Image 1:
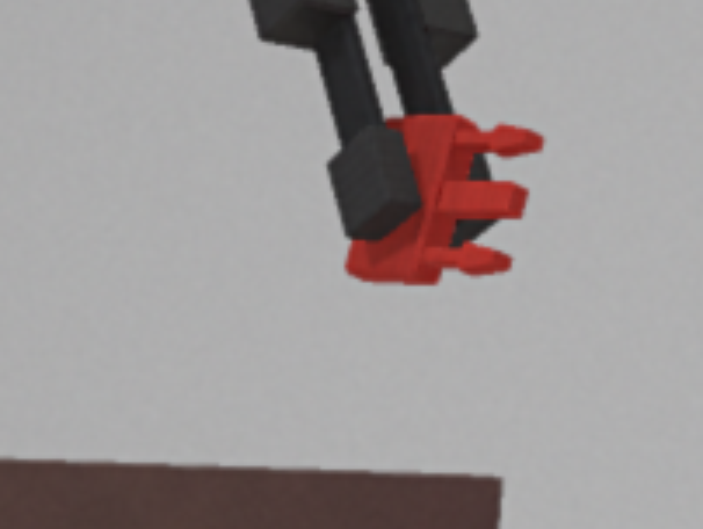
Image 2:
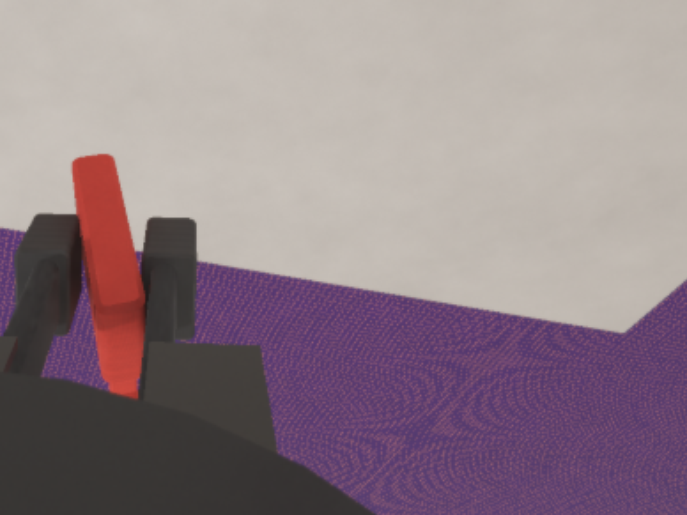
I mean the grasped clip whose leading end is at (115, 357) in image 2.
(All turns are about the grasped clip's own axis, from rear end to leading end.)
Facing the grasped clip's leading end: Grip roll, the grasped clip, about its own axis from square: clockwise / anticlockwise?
clockwise

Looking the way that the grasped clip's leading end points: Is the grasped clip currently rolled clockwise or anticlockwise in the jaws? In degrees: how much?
14° anticlockwise

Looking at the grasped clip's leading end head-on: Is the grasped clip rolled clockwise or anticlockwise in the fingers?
clockwise
